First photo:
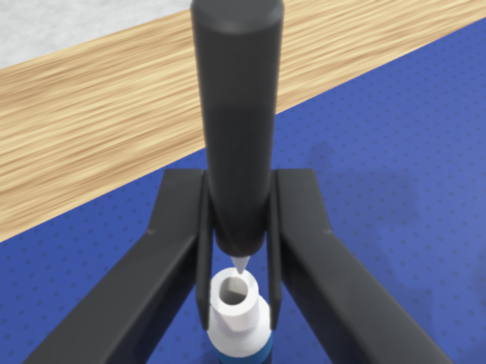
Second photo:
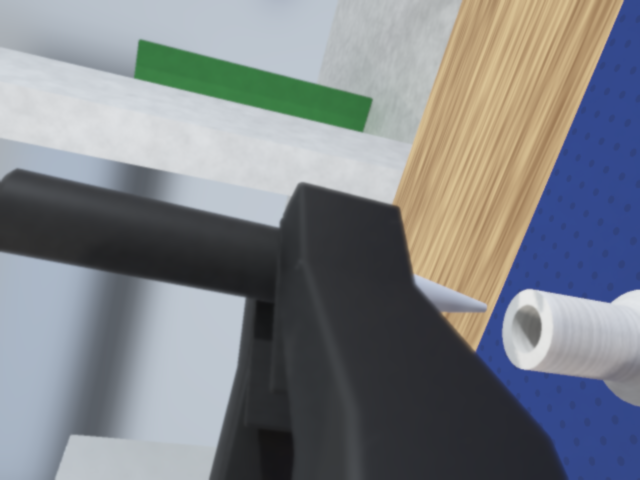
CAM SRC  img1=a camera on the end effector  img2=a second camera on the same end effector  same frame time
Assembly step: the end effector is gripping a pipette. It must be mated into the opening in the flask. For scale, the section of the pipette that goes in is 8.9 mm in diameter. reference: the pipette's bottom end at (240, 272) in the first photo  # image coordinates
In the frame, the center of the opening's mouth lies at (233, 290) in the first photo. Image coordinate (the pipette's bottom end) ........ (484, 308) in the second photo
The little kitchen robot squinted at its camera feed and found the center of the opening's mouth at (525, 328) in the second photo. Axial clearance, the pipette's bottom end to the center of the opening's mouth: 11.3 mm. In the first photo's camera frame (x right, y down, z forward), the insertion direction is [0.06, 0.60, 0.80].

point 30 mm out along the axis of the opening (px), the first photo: (224, 247)
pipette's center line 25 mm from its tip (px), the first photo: (239, 230)
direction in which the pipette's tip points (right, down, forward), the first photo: [0.00, 0.61, 0.79]
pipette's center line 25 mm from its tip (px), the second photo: (370, 284)
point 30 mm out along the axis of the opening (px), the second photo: (392, 307)
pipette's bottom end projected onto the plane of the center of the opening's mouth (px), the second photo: (533, 316)
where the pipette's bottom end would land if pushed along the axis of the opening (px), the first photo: (242, 286)

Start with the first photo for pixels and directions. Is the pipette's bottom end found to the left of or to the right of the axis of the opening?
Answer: right

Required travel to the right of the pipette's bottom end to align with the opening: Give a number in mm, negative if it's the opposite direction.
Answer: -3.3

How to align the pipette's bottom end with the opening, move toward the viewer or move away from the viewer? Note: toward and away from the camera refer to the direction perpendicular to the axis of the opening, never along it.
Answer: toward

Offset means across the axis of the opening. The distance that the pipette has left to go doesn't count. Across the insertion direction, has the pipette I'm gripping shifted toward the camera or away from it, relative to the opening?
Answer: It has shifted away from the camera.

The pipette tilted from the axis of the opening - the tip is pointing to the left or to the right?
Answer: left

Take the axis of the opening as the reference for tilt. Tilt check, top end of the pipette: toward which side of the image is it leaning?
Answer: Right
